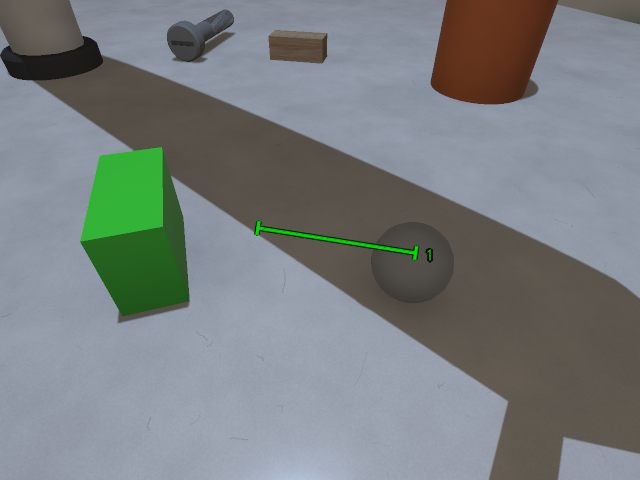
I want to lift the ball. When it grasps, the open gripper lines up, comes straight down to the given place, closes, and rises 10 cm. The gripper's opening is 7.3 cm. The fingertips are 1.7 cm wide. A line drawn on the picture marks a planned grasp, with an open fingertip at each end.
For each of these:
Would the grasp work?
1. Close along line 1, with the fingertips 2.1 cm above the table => No
